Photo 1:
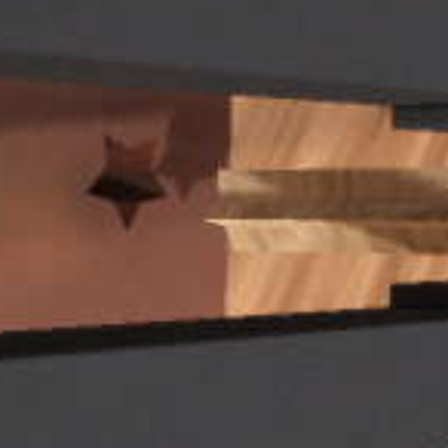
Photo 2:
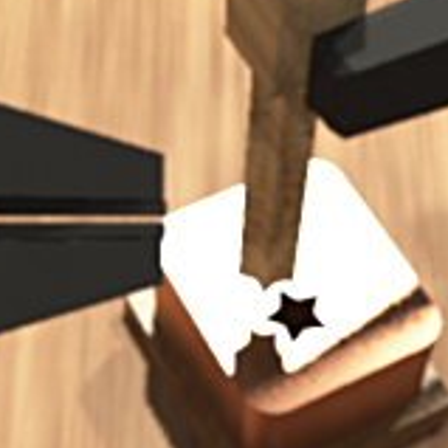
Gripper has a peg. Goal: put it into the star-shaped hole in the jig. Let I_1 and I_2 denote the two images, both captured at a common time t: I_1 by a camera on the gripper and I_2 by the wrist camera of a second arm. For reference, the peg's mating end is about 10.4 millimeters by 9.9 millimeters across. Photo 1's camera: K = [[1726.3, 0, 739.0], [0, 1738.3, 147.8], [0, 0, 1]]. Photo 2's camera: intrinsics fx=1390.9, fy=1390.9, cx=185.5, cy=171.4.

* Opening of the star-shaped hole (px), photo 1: [128, 178]
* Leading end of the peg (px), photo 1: [236, 206]
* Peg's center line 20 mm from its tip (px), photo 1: [354, 207]
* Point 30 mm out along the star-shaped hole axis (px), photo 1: [299, 176]
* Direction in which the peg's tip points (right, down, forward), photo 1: [-0.86, 0.02, 0.51]
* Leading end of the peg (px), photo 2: [267, 271]
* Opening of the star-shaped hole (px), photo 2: [296, 314]
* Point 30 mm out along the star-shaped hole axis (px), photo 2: [309, 223]
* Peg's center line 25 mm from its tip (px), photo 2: [275, 188]
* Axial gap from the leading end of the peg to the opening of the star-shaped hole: 14 mm
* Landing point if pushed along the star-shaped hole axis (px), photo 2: [262, 311]
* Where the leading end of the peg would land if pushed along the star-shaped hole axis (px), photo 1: [160, 206]

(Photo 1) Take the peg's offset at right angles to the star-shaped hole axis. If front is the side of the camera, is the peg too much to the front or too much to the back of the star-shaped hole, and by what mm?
Too much to the back, 5 mm.
